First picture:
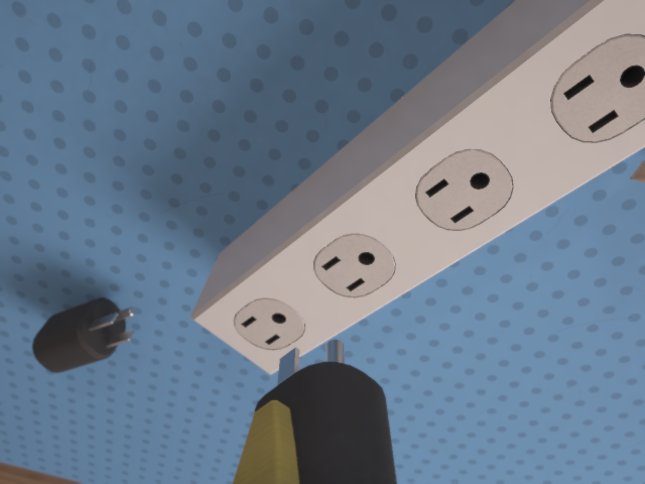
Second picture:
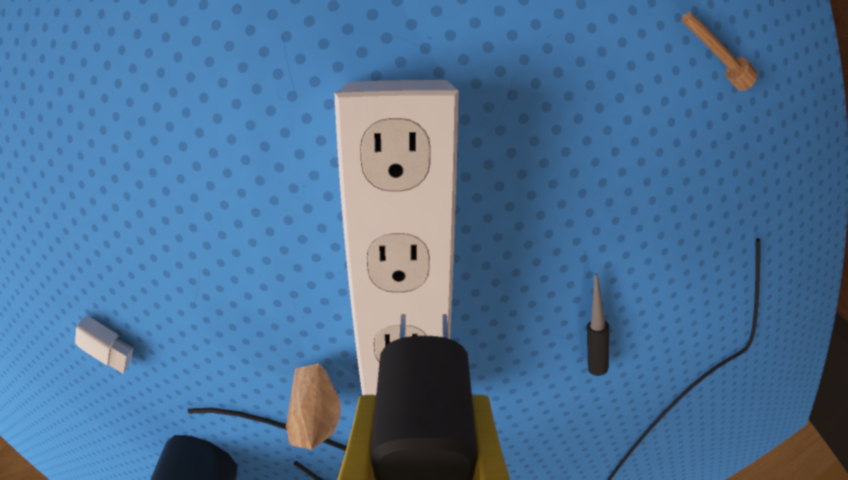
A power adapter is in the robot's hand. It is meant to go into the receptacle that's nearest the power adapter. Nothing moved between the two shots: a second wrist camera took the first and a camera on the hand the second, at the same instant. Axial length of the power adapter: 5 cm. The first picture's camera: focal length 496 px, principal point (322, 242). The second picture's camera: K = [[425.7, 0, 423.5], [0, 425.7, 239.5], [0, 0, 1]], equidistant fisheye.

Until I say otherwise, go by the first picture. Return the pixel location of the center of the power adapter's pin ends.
(319, 355)
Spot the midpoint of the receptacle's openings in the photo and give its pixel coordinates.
(354, 267)
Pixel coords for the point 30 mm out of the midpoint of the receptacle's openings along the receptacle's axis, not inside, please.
(347, 328)
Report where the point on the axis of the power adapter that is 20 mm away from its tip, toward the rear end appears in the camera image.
(319, 417)
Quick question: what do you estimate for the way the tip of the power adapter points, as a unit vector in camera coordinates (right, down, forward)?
[0.00, -0.55, 0.84]
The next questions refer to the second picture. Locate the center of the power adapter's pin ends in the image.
(423, 331)
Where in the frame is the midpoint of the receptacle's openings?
(398, 263)
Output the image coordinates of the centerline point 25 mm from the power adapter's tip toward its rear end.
(423, 394)
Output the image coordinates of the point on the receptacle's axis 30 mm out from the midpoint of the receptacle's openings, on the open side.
(398, 306)
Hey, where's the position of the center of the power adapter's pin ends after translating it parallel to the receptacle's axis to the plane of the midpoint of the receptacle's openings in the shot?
(418, 261)
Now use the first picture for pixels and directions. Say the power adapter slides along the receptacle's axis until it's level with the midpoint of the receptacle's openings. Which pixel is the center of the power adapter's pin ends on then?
(335, 254)
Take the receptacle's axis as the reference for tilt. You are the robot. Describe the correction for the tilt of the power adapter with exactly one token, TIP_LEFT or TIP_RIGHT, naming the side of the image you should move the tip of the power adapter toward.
TIP_RIGHT
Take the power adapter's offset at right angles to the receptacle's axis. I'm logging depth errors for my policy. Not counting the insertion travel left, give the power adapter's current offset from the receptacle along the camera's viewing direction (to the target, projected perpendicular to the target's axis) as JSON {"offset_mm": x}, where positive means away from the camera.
{"offset_mm": -4.6}
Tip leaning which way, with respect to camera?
Away from the camera.
